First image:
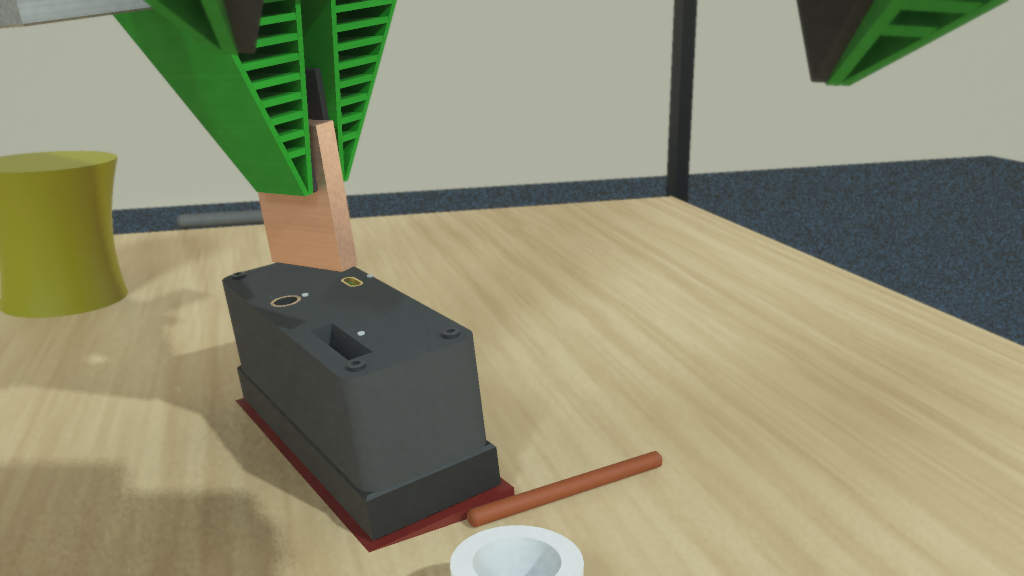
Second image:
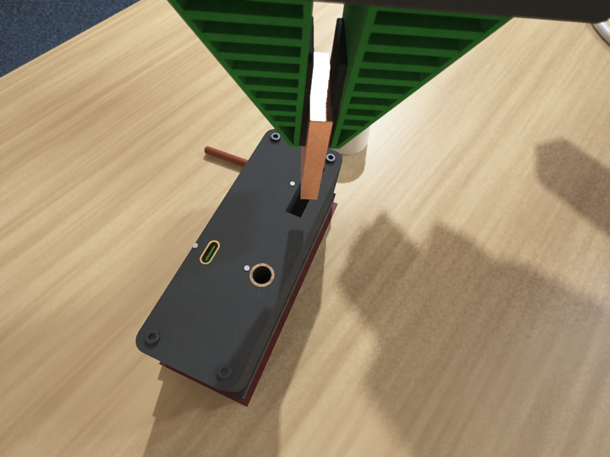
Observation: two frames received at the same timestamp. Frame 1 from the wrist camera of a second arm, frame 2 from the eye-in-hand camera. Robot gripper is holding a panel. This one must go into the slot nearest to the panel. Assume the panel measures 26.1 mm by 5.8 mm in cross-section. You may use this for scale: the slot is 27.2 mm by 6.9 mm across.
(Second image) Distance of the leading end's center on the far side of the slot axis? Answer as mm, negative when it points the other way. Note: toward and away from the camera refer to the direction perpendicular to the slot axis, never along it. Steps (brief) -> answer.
The second image: leading end at x=308, y=169, slot at x=305, y=189
The first image: leading end at x=314, y=263, slot at x=339, y=340
Let g be the gap along the axis, d the offset away from the second image's camera, and s the offset to the right in the second image
s ≈ 0.0 mm
In the second image it looks 7.4 mm out along the axis: 0.55 g + 0.84 d = 7.4
In the first image it looks 21.2 mm out along the axis: 0.93 g - 0.31 d - 0.22 s = 21.2
Solving: g = 21.1 mm, d = -5.0 mm
Final answer: -5.0
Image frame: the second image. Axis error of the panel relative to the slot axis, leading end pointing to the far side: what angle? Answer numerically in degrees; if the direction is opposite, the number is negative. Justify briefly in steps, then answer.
If it were straight, the panel would be seen about 37° from end-on
It's seen about 37° from end-on
Its tail end leans 37 - 37 = 0°
Final answer: 0
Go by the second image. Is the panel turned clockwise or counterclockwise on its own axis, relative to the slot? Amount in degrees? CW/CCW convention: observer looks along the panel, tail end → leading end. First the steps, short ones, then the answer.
Across its leading end, its midline runs from x=300, y=168 to x=316, y=169
Matched to the slot, that would run from x=301, y=166 to x=316, y=171
So it's rolled about 23° counterclockwise
Final answer: 23 deg counterclockwise
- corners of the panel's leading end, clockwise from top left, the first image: x=272, y=262, x=288, y=255, x=357, y=265, x=342, y=272
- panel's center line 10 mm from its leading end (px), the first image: x=307, y=227
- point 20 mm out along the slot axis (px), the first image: x=327, y=270
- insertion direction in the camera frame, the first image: [0.10, 0.93, 0.35]
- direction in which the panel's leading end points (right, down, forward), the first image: [0.10, 0.93, 0.35]
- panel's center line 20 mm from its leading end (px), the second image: x=314, y=130
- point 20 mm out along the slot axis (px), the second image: x=309, y=160
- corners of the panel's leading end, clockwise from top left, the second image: x=301, y=140, x=316, y=141, x=317, y=199, x=300, y=199
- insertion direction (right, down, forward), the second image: [-0.07, 0.44, 0.89]
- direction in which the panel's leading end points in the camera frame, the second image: [-0.07, 0.44, 0.89]
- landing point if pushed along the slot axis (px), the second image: x=304, y=199
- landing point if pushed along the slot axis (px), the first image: x=327, y=337
